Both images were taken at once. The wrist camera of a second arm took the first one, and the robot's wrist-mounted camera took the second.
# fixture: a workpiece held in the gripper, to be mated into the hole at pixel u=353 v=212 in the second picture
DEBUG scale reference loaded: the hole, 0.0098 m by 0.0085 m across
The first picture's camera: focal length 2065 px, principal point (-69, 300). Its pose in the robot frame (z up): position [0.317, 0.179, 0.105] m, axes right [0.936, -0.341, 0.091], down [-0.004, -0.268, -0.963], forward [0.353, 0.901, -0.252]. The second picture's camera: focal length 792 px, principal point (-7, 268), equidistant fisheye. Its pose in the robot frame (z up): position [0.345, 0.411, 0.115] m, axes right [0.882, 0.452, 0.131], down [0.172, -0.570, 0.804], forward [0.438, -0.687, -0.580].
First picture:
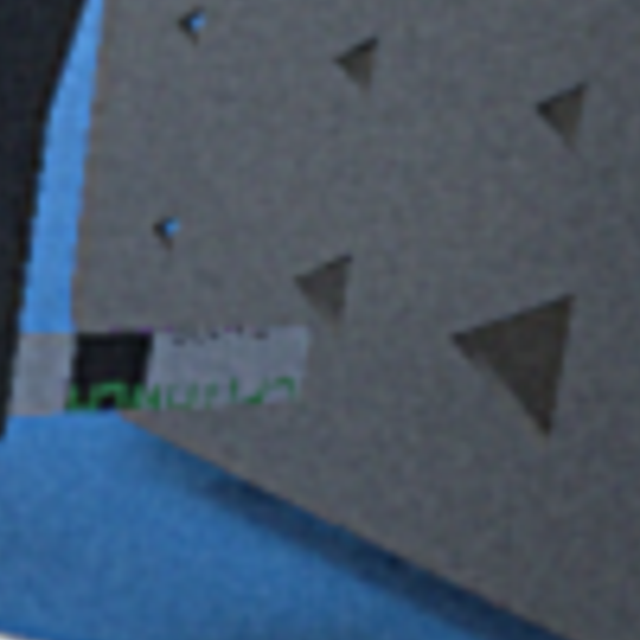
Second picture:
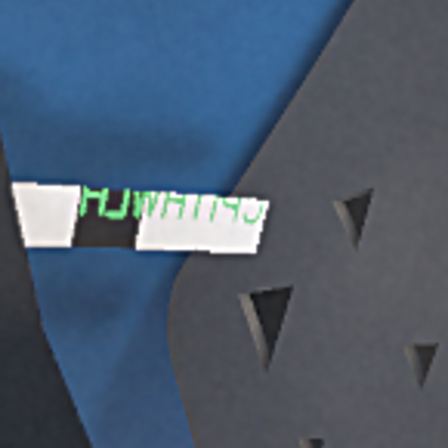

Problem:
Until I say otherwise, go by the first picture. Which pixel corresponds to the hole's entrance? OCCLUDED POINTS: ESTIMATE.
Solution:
(326, 291)
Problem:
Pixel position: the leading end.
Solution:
(290, 356)
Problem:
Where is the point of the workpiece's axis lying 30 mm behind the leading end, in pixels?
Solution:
(51, 366)
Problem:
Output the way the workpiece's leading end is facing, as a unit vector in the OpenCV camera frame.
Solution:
[0.84, -0.02, 0.54]
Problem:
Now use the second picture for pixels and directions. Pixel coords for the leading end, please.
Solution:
(252, 221)
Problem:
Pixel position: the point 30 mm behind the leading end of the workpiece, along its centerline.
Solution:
(65, 210)
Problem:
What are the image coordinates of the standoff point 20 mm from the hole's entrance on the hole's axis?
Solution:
(241, 201)
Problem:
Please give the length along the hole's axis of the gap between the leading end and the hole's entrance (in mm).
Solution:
12.1 mm
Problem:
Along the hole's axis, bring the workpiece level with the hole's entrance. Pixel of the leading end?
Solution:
(316, 226)
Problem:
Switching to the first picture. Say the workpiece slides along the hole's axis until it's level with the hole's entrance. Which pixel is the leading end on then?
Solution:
(374, 347)
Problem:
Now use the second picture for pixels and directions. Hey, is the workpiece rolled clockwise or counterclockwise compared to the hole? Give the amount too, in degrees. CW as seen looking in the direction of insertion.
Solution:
0 deg
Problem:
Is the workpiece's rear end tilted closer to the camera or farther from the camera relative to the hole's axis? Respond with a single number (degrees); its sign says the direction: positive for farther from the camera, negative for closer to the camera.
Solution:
-3
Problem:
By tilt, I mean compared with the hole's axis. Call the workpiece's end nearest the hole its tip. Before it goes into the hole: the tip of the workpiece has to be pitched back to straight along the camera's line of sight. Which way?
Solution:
Toward the lens
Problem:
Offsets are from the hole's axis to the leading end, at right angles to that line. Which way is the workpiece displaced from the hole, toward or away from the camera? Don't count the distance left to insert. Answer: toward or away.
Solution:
away
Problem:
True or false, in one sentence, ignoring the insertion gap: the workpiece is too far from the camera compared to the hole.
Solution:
True, it is too far from the camera.
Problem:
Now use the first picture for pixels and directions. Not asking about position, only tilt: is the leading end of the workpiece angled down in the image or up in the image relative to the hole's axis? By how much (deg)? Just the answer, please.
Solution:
down, 3 deg
